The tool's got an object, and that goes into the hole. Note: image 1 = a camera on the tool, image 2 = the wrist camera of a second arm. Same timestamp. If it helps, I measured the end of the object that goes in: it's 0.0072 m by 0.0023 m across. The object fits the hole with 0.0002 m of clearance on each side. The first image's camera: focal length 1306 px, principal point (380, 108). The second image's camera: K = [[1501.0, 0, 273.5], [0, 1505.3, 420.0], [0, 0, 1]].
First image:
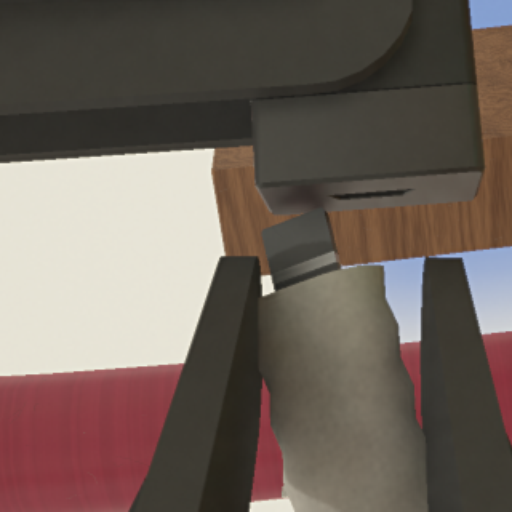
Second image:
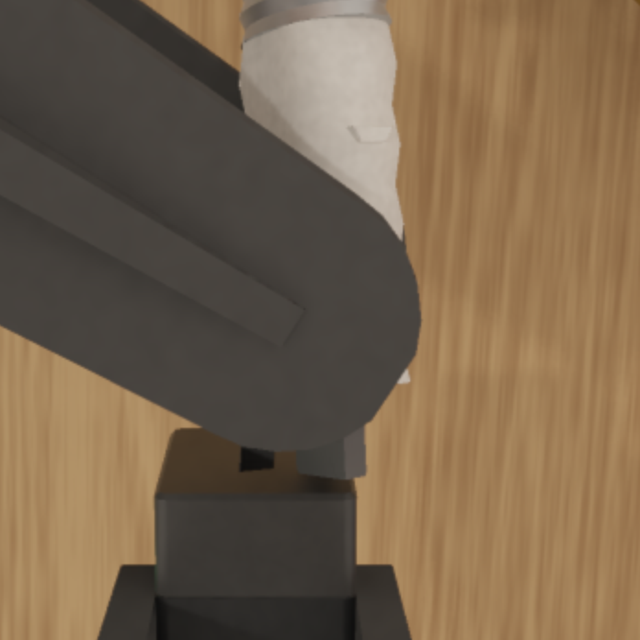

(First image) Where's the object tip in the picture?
(297, 219)

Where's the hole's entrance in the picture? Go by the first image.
(372, 194)

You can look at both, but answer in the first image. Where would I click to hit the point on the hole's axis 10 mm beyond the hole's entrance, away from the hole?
(380, 305)

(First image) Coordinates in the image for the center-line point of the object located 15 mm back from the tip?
(334, 374)

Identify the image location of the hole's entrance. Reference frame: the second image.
(256, 458)

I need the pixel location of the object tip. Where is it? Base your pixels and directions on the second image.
(334, 475)

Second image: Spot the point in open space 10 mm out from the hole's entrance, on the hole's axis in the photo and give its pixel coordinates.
(256, 331)

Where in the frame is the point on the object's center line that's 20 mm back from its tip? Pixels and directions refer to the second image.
(321, 200)

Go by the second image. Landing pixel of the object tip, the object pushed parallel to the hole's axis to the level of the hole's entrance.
(334, 484)

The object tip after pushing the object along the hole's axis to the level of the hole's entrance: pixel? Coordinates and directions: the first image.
(297, 211)

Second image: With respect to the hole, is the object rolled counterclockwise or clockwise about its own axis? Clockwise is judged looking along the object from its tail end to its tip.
Counterclockwise

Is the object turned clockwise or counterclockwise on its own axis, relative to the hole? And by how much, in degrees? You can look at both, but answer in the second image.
28.2 degrees counterclockwise

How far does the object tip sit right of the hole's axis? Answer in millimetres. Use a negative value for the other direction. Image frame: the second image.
6

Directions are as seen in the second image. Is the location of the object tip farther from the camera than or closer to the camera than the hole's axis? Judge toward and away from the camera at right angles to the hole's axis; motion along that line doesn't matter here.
Closer

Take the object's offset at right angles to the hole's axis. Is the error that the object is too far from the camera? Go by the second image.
No

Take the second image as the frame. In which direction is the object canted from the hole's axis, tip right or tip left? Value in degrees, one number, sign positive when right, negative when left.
2.9

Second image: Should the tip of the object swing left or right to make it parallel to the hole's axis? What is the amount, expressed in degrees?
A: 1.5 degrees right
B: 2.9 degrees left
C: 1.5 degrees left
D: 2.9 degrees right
B

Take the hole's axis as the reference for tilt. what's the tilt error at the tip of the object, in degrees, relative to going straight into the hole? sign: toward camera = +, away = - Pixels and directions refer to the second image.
+9.9°

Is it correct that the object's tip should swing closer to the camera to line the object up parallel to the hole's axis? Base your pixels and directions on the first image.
Yes

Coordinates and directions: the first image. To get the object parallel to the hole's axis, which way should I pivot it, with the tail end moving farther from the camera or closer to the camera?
Farther
